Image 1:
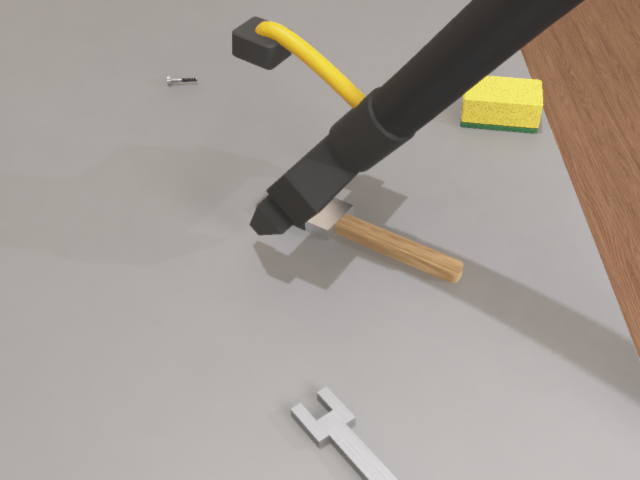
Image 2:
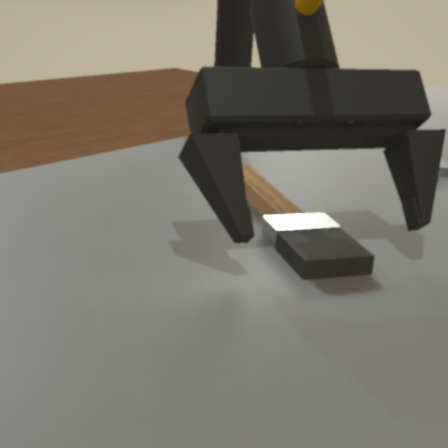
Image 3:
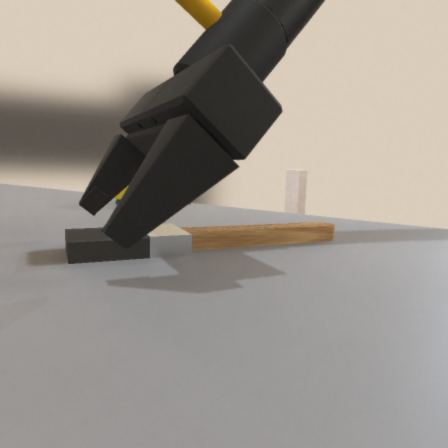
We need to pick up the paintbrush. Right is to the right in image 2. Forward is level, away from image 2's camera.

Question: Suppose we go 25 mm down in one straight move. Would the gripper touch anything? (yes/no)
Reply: yes
